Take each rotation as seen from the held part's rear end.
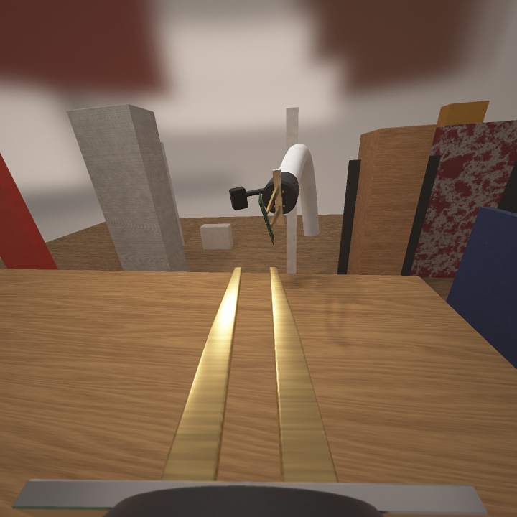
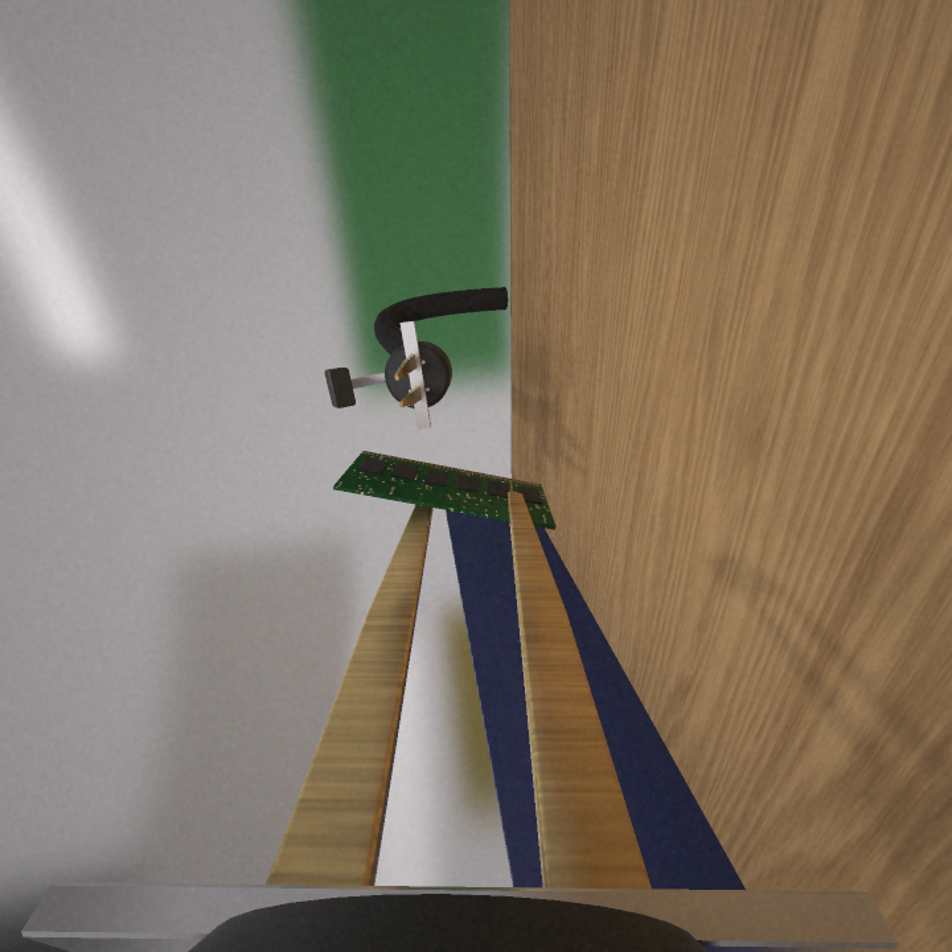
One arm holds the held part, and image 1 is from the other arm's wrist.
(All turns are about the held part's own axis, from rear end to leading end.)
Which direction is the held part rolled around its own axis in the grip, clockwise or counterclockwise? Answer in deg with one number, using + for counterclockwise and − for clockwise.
-12
